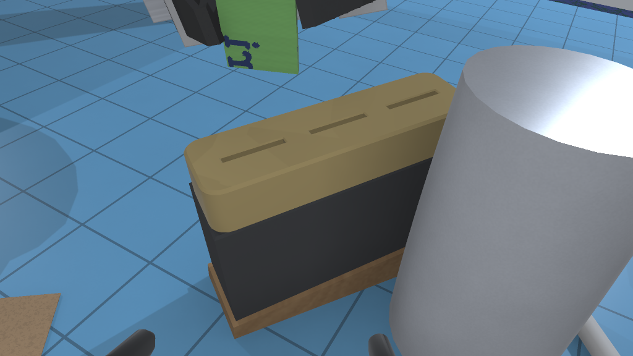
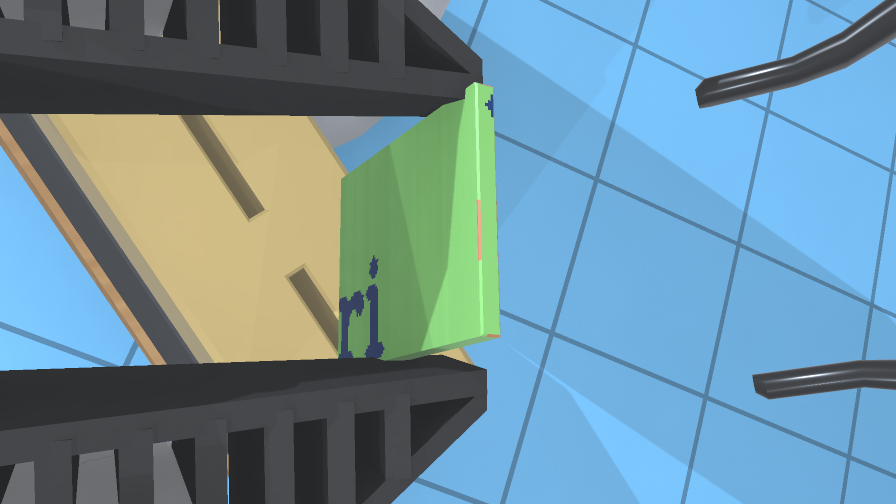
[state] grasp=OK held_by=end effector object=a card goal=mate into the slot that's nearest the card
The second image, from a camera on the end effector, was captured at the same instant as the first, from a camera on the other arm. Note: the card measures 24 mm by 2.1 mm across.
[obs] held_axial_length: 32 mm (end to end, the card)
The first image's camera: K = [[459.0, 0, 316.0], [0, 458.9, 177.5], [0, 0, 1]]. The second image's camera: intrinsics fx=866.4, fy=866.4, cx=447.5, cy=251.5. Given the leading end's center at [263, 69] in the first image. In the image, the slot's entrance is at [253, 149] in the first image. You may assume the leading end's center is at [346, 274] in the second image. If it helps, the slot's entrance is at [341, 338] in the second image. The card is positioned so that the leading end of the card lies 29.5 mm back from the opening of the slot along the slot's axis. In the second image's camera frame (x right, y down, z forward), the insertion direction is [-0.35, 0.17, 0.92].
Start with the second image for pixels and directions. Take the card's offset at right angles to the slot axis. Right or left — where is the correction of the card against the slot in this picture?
Right

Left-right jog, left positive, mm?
-6.6 mm

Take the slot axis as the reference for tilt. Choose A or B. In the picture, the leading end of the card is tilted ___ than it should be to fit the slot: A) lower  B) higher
A

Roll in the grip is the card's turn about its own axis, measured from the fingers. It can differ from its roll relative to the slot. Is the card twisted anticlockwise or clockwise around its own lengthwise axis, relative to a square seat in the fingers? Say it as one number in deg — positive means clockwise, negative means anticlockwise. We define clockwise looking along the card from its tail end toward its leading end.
8

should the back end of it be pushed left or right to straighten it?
left

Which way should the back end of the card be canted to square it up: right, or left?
It should be canted left.

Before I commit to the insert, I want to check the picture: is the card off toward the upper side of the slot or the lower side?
It's off toward the upper side in the picture.

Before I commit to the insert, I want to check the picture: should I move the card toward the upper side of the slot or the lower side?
Move it toward the lower side in the picture.

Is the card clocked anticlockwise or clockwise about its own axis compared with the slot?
Clockwise

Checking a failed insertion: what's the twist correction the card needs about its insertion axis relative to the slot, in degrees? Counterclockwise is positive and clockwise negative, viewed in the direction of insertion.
36°
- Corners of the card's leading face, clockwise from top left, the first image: [229, 63], [299, 70], [298, 74], [227, 67]
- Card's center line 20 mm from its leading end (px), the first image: [257, 15]
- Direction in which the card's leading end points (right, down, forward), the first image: [0.00, 0.62, 0.78]
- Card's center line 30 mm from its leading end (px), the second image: [476, 210]
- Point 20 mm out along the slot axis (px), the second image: [376, 326]
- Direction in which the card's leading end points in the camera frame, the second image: [-0.50, 0.22, 0.84]
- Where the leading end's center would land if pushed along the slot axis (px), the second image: [299, 303]
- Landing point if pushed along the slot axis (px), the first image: [271, 139]

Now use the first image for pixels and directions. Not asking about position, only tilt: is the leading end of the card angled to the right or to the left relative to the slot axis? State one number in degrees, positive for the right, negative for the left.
0

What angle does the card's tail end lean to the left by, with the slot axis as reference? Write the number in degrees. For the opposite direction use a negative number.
0
